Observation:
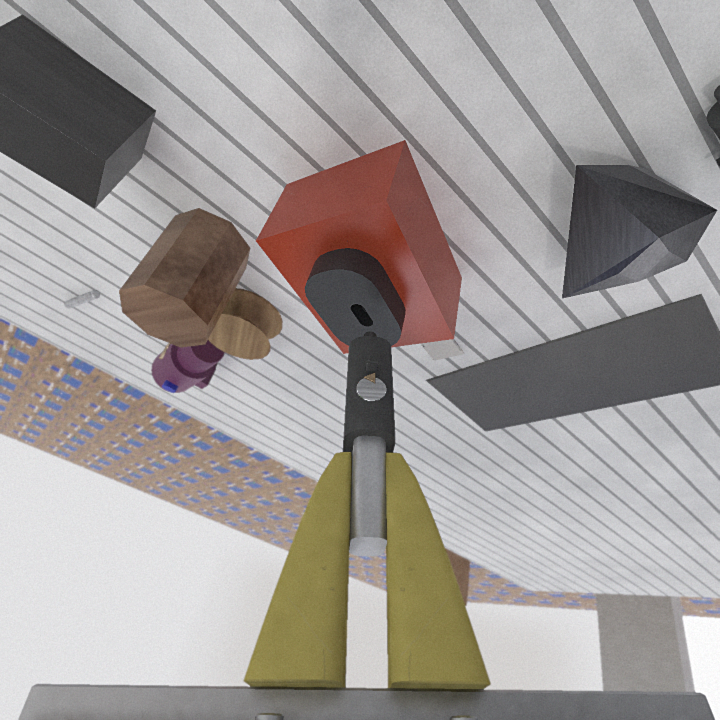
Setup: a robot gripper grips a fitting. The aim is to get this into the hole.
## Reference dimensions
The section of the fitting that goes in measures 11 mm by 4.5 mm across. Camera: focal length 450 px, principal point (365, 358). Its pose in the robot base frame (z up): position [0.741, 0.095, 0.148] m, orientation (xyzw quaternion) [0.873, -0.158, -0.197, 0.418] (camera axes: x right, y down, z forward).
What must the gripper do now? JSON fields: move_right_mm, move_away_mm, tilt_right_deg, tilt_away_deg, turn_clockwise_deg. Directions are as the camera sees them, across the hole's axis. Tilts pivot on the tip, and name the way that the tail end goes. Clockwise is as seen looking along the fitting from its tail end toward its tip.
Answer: {"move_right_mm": -4.9, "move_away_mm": 2.1, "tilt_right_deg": -10, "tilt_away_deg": 7, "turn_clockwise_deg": -30}
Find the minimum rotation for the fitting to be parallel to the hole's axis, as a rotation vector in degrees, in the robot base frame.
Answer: [-1, -13, 0]
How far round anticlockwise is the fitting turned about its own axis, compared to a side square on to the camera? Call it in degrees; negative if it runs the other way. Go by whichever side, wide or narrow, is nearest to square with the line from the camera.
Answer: -4
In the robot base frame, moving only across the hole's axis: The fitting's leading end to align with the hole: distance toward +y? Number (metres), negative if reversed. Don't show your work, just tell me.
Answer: +0.0012
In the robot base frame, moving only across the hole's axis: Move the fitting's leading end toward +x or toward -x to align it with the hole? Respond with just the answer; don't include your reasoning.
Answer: -x
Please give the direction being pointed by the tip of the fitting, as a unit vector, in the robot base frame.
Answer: [-0.22, 0.01, -0.98]
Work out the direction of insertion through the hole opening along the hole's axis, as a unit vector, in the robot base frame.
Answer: [0.00, 0.00, -1.00]
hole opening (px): (361, 315)
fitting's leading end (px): (369, 342)
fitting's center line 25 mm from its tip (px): (368, 403)
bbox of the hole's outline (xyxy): [350, 304, 373, 326]
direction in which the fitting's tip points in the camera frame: [0.01, -0.75, 0.66]
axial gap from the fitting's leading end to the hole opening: 0.0122 m
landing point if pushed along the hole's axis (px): (376, 315)
